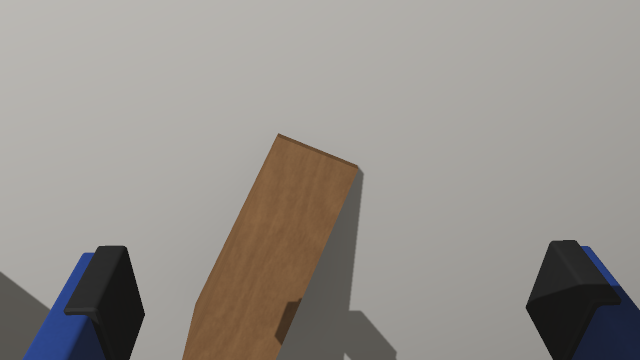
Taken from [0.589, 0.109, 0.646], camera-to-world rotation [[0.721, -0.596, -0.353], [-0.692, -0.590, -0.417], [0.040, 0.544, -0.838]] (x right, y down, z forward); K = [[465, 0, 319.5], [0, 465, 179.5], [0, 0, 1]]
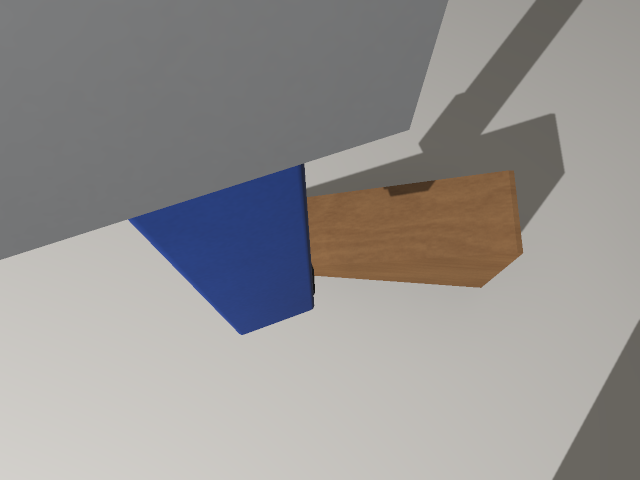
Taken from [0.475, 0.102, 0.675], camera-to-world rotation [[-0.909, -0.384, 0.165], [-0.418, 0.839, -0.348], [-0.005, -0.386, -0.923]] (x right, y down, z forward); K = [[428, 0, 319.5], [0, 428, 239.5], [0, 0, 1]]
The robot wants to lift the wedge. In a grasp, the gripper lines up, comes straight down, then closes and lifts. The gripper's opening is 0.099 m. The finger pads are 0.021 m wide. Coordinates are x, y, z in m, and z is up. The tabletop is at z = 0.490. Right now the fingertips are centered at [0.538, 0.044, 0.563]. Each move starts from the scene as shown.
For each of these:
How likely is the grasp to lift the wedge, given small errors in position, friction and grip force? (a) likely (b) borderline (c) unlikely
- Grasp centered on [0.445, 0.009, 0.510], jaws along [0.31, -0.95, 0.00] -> a
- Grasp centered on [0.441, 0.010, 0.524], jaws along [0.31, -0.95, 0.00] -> a
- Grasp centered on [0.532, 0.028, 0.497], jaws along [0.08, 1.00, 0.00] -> c
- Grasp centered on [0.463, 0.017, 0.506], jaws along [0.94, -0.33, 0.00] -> b
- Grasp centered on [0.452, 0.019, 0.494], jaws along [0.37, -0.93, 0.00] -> a
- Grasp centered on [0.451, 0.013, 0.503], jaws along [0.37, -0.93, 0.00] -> a
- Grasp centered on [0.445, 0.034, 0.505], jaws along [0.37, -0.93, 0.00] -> a
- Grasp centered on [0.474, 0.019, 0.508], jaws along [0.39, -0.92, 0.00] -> a
